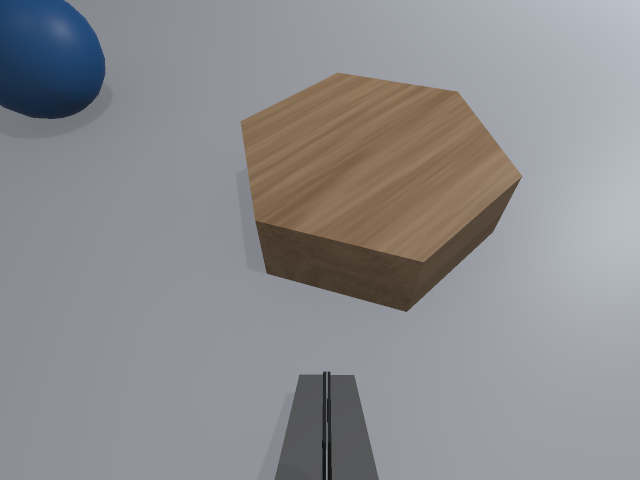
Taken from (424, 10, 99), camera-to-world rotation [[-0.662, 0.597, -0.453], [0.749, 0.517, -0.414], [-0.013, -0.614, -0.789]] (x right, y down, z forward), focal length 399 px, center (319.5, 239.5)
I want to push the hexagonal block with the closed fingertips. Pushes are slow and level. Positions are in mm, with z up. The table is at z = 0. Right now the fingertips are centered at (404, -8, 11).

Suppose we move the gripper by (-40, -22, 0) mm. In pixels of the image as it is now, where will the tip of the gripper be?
(358, 231)

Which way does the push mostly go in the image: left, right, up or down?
up

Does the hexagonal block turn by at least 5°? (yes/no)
no

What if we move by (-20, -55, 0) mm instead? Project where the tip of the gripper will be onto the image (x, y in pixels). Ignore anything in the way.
(230, 213)
